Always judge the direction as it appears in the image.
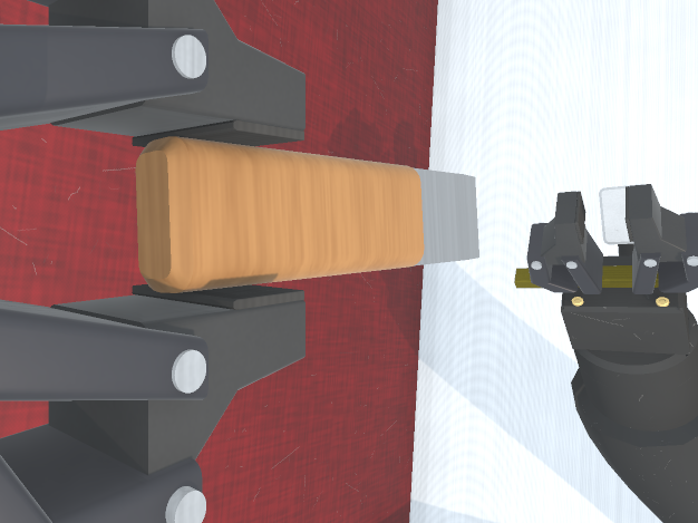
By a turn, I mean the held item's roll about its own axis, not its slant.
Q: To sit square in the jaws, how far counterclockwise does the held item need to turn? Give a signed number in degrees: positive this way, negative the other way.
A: -3
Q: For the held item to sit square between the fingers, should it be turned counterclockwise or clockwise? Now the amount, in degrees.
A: 3° clockwise
